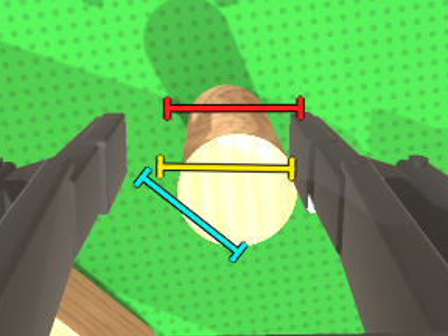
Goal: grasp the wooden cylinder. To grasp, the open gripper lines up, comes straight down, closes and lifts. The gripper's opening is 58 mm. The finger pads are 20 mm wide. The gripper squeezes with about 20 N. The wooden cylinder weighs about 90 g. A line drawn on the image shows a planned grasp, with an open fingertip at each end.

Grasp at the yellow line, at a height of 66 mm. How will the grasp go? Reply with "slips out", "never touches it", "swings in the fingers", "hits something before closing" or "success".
success
